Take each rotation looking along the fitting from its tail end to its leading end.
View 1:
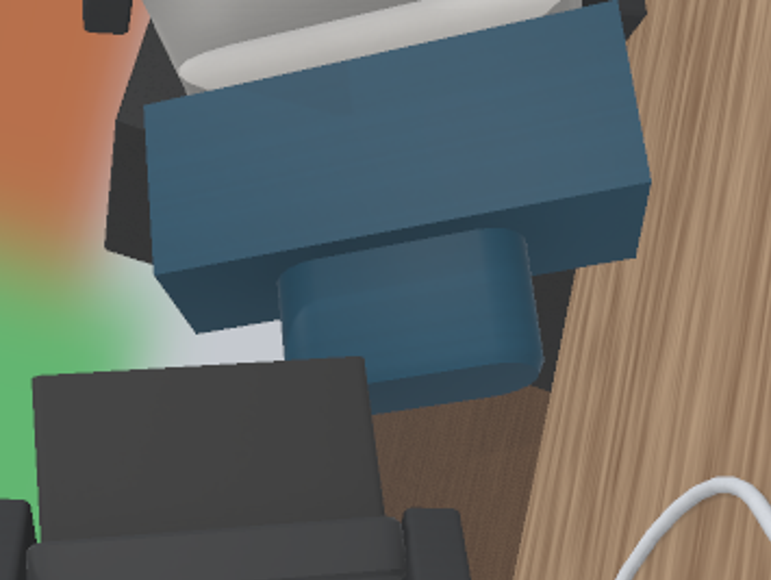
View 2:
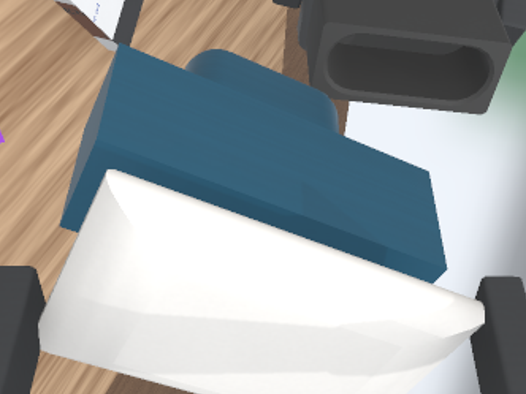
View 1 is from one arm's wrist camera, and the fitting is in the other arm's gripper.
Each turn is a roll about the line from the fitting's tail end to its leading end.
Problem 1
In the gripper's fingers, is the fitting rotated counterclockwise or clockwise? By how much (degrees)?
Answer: clockwise, 25°

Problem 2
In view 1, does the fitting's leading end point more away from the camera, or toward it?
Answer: toward
